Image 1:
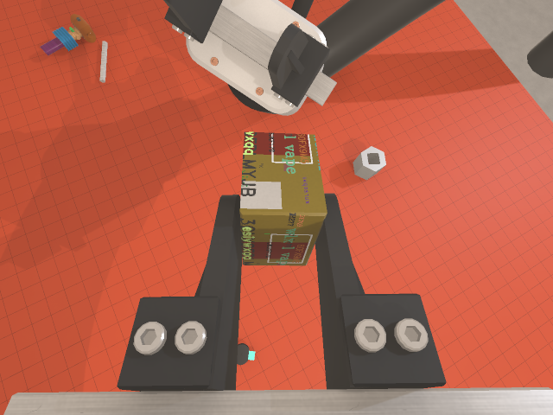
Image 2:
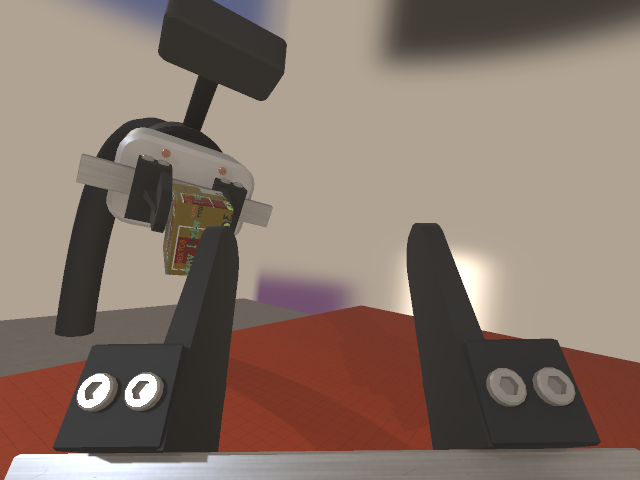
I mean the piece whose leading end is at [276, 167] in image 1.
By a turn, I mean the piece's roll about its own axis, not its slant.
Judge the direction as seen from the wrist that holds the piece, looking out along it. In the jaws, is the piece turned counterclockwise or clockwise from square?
clockwise

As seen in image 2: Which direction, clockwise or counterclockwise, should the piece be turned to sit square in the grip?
clockwise

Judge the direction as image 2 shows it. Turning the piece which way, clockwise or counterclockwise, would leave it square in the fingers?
clockwise
